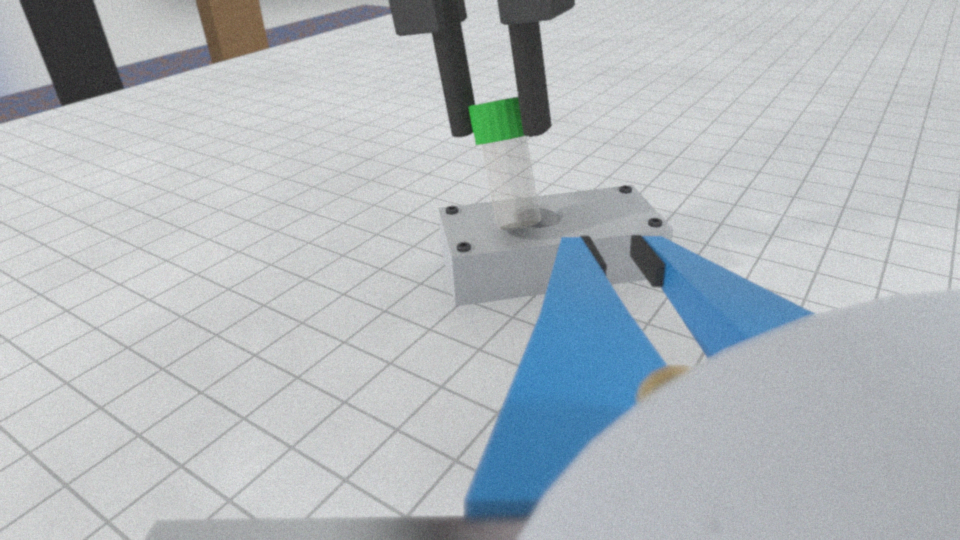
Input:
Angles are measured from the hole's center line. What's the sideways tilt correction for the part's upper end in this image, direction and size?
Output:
Right, 9.8°
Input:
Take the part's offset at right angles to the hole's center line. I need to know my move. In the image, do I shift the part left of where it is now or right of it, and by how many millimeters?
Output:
Right of it, 7.9 mm
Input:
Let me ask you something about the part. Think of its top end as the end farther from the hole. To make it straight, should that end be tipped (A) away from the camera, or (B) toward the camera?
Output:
B
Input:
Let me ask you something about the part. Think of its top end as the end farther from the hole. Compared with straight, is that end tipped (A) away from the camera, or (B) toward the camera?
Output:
A
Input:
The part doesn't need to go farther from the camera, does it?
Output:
Yes, it does.
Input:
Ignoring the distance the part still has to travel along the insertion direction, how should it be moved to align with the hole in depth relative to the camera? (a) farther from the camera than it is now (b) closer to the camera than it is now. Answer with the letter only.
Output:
a
